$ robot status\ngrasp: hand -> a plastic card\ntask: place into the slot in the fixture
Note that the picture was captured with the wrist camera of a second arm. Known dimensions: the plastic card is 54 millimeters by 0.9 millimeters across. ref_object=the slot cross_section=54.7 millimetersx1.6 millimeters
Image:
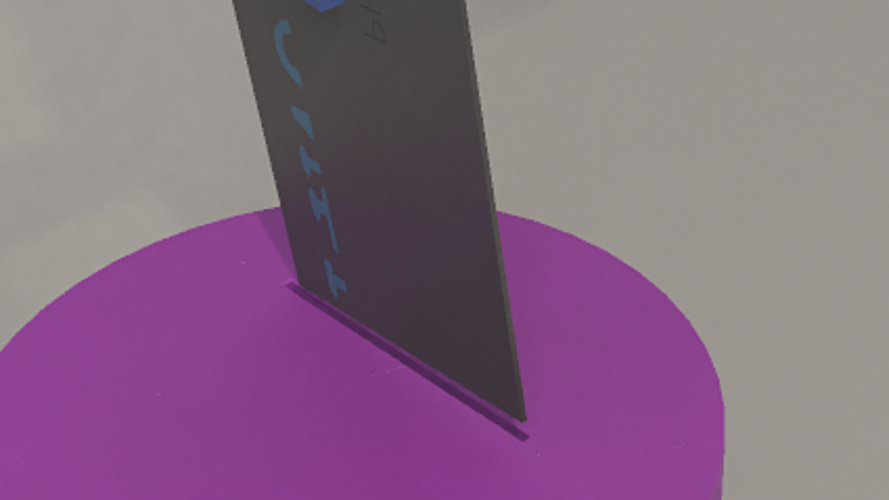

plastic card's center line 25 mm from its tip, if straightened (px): (392, 209)

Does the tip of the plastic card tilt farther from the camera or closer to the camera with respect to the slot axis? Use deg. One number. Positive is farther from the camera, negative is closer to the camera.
-3.0

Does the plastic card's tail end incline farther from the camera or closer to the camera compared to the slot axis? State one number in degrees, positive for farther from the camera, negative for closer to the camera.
+3.0
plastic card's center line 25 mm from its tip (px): (378, 205)
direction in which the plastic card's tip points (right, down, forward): [0.11, 0.72, 0.68]

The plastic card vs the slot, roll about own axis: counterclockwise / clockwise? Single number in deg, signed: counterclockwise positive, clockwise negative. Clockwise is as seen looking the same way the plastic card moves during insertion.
-2.8

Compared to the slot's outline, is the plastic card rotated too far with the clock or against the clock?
with
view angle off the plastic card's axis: 55.0°
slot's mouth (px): (401, 355)

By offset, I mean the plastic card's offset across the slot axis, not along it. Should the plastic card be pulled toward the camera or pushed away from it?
pushed
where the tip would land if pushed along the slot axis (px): (408, 364)

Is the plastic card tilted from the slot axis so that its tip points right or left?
right
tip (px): (407, 349)
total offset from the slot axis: 0.26 cm
